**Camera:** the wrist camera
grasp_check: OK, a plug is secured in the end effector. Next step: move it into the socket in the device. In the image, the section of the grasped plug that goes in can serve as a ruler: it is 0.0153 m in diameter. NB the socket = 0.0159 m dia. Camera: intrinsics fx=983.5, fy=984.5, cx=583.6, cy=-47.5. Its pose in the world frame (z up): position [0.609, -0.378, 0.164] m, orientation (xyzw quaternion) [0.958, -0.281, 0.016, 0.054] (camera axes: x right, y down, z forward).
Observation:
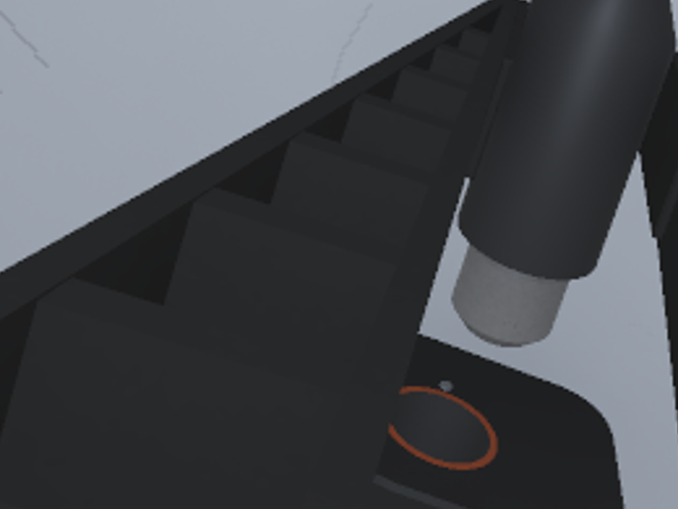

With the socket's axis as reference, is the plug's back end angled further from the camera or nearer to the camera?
nearer

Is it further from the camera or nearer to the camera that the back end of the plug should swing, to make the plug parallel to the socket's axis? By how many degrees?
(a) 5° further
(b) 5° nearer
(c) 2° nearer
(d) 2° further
a

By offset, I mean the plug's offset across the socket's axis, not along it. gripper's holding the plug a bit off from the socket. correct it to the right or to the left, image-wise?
to the left

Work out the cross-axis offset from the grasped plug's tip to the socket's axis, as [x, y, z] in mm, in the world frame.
[-1.1, 1.6, 0.3]

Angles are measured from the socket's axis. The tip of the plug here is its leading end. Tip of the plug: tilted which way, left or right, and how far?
4° to the right

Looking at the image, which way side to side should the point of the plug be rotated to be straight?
Left

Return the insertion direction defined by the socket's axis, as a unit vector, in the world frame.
[-0.82, -0.57, 0.00]

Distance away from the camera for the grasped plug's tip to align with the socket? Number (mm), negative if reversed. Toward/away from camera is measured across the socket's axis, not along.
-0.6

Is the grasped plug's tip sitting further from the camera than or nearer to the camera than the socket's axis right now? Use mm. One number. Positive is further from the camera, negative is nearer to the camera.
0.6

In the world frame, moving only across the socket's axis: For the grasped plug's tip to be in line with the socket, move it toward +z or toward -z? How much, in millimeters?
0.3 mm +z
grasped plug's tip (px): [497, 324]
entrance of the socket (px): [439, 426]
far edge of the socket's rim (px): [451, 399]
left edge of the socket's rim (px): [390, 403]
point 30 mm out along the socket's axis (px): [519, 240]
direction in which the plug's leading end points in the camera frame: [-0.32, 0.93, 0.15]
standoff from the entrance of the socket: 17.1 mm
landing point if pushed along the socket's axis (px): [452, 429]
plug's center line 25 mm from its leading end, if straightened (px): [564, 168]
